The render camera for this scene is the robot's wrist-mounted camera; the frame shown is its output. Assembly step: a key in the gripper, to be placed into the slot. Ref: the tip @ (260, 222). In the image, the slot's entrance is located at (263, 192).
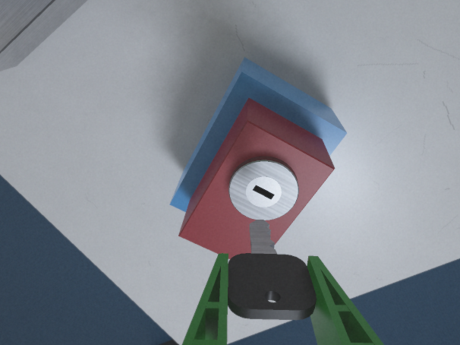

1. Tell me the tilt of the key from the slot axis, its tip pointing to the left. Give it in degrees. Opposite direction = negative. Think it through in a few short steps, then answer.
Tip at (260, 222)
30 mm back along its center line: (268, 277)
If it were straight, that would be at (261, 285)
The difference has a component of 7.5 px to the right
At about 3.63 px/mm, that's 7.5 / 3.63 = 2.1 mm
Its back end leans asin(2.1 / 30) = 4° that way, so its tip points to the left
Final answer: +4

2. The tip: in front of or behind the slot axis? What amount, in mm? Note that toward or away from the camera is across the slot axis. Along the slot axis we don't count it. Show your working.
Tip at (260, 222), slot at (263, 192)
Gap along the axis ≈ 16.7 mm
Pushed straight in, it lands at (259, 197)
Its miss has a component of 5.1 px away from the viewer
Scale that way ≈ 2.17 px/mm
Offset = 5.1 / 2.17 = 2.4 mm
Final answer: Behind, 2.4 mm

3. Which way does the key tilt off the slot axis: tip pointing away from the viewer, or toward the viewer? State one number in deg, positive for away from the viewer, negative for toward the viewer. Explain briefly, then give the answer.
If it were straight, the key would be seen about 36° from end-on
It's seen about 31° from end-on
Its back end leans 36 - 31 = 5° toward the viewer, so its tip points away from the viewer
Final answer: +5

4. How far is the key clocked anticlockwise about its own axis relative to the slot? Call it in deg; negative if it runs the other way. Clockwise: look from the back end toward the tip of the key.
+26

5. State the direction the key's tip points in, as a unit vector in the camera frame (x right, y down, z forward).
[-0.02, -0.40, 0.92]
